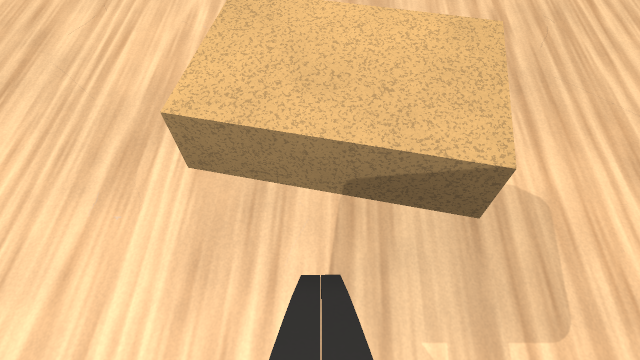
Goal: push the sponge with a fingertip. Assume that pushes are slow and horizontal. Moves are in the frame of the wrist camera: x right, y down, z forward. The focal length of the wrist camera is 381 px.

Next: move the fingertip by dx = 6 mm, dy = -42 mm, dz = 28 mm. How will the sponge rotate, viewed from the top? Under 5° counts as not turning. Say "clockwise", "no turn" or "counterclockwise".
no turn

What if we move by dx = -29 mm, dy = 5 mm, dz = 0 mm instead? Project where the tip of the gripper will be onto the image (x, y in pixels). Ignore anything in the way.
[188, 305]
